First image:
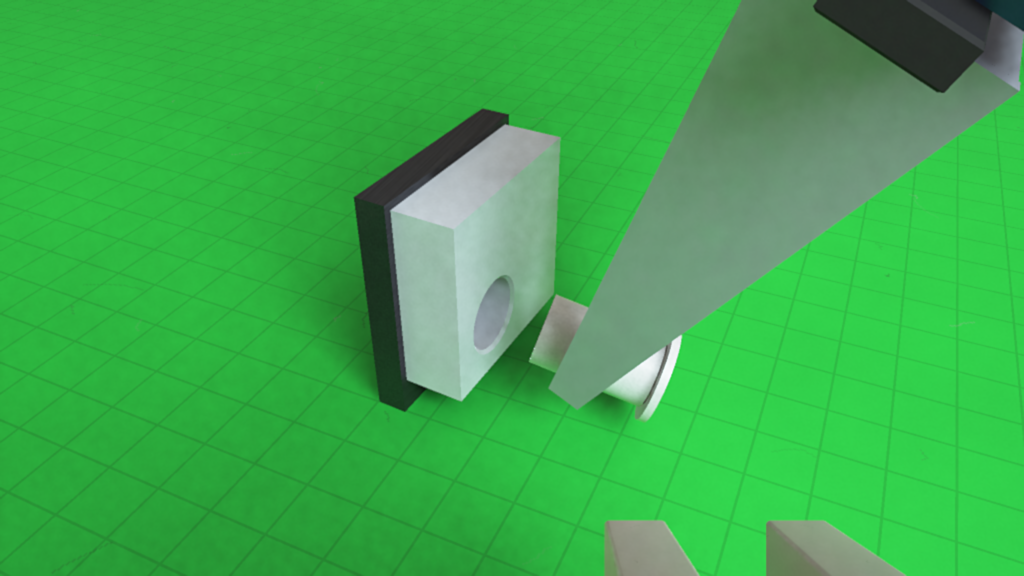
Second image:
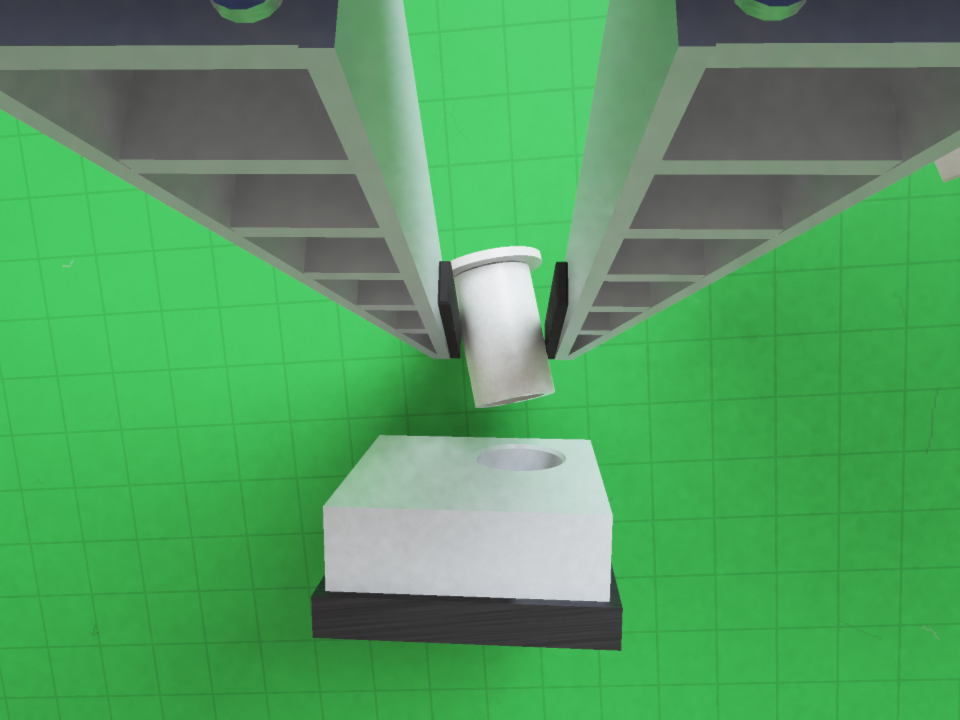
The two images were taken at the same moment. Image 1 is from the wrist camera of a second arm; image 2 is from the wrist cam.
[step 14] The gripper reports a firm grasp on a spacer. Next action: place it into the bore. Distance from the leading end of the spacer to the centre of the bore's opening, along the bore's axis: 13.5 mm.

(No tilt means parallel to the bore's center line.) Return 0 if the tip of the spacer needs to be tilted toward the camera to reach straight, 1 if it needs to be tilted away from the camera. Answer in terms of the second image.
1
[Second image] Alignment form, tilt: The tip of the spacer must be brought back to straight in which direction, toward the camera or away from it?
The tip must be brought back 16° away from the camera.
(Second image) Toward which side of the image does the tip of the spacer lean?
Right
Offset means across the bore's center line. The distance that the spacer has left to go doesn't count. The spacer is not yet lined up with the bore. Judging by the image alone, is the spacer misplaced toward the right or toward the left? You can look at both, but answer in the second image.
Toward the left
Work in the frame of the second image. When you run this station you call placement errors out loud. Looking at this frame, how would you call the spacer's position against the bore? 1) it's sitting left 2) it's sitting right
1
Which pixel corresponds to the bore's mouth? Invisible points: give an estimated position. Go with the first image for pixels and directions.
(494, 314)
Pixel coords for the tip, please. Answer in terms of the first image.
(542, 328)
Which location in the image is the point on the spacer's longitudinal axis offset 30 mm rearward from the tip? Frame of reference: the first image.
(651, 372)
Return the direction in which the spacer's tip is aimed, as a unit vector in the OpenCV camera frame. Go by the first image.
[-0.93, -0.37, 0.05]
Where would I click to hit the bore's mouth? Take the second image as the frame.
(519, 456)
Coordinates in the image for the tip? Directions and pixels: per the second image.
(515, 399)
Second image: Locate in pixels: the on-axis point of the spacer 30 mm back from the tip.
(490, 275)
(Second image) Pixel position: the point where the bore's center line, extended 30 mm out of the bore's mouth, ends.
(520, 328)
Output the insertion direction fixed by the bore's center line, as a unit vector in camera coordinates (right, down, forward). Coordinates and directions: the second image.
[0.00, 0.99, 0.16]
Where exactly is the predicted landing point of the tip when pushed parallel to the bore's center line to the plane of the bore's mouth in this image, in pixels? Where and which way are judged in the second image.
(514, 456)
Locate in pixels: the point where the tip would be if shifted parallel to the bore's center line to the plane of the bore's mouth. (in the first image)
(496, 312)
